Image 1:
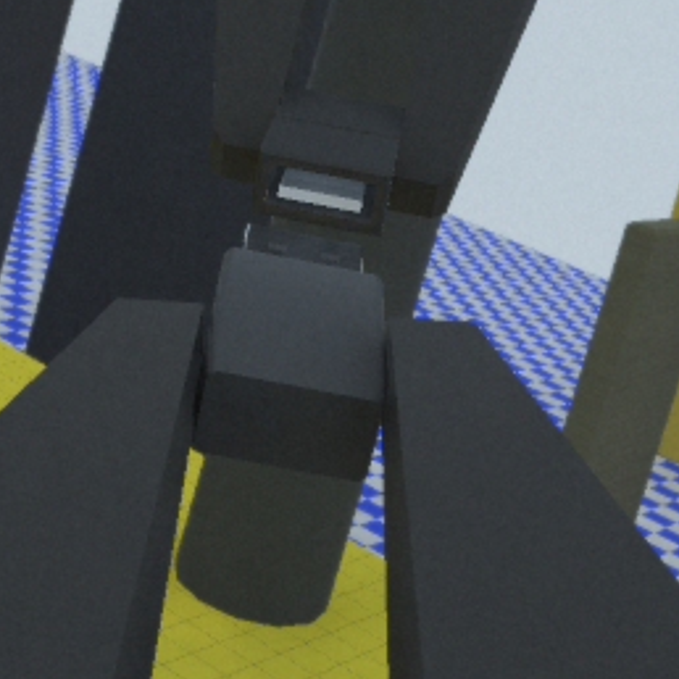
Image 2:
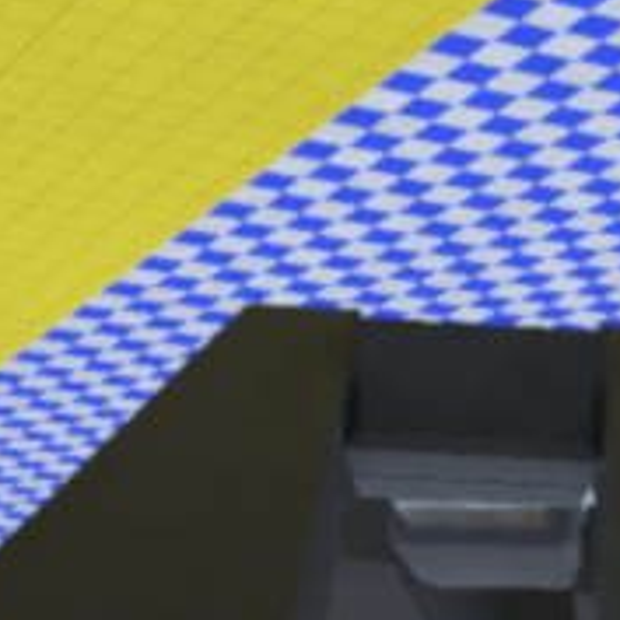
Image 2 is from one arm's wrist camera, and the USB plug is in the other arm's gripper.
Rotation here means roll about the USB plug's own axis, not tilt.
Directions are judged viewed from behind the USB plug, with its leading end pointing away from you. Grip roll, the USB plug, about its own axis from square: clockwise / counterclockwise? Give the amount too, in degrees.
Clockwise, 7°

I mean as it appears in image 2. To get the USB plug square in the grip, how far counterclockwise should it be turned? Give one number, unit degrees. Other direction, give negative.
-7

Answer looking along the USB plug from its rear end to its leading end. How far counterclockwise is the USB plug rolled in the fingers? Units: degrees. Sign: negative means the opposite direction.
-7

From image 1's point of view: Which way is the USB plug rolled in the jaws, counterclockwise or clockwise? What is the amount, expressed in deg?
Clockwise, 7°
